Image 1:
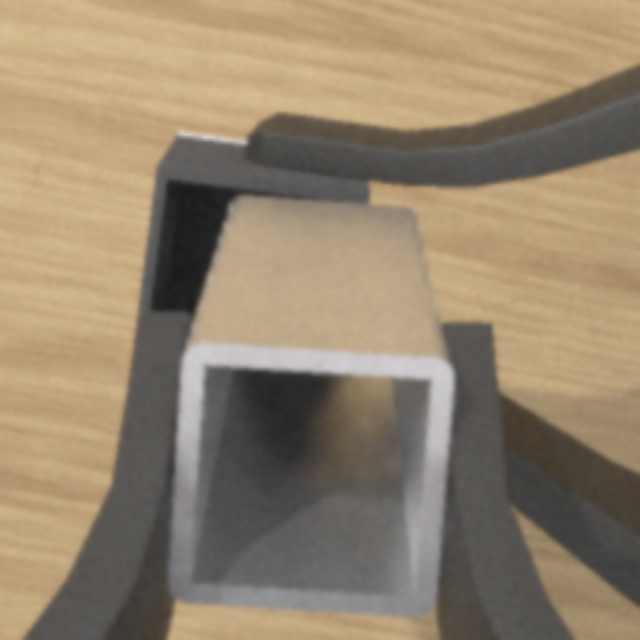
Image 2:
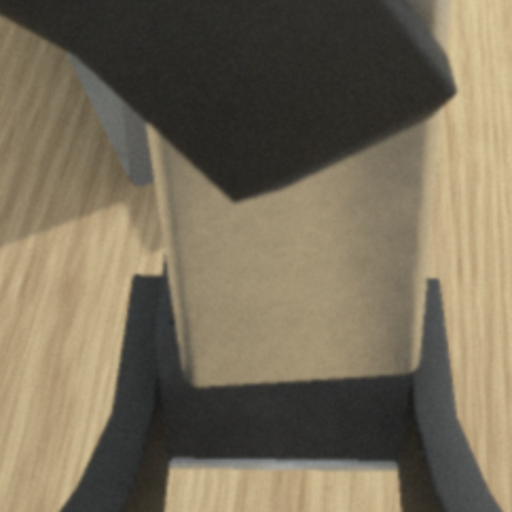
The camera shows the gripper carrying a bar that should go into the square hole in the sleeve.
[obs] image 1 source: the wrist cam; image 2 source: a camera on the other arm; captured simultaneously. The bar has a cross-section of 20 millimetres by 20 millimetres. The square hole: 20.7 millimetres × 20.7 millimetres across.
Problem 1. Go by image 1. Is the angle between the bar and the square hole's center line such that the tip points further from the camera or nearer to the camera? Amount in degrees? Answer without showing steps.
nearer, 1.8 deg
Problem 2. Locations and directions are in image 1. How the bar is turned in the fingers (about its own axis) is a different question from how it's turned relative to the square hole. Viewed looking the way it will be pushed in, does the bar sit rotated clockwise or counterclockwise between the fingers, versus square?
clockwise
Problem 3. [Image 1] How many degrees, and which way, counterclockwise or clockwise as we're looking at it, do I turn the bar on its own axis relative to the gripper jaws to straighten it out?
1.9 degrees counterclockwise
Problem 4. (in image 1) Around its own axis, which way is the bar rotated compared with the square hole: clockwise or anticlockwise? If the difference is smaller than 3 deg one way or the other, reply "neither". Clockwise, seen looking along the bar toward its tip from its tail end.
anticlockwise
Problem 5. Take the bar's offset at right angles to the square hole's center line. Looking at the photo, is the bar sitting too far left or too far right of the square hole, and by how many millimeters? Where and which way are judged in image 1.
Too far right, 7 mm
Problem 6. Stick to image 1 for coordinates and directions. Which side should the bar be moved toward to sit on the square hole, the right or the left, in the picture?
left
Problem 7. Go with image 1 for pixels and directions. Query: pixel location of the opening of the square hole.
x=249, y=285
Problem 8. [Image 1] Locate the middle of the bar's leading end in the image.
x=319, y=294
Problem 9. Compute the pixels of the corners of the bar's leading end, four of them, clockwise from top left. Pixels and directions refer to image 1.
x=230, y=195, x=420, y=207, x=406, y=391, x=218, y=379
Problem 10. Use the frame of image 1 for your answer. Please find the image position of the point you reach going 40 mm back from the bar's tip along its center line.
x=312, y=446
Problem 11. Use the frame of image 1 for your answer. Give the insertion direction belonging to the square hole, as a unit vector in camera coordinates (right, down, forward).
[-0.02, -0.06, 1.00]
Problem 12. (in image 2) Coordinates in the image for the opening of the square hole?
x=286, y=236
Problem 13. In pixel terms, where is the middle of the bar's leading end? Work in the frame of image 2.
x=295, y=282
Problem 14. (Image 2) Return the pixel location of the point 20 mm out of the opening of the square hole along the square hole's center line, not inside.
x=288, y=86
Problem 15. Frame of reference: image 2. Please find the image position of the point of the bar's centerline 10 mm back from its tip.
x=293, y=209
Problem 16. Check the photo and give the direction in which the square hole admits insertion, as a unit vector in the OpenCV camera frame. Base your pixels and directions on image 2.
[-0.01, 0.76, 0.65]
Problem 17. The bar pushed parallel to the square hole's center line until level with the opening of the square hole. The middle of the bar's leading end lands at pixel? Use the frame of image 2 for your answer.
x=294, y=300
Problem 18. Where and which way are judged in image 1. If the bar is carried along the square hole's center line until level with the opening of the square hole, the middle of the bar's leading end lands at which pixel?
x=319, y=287
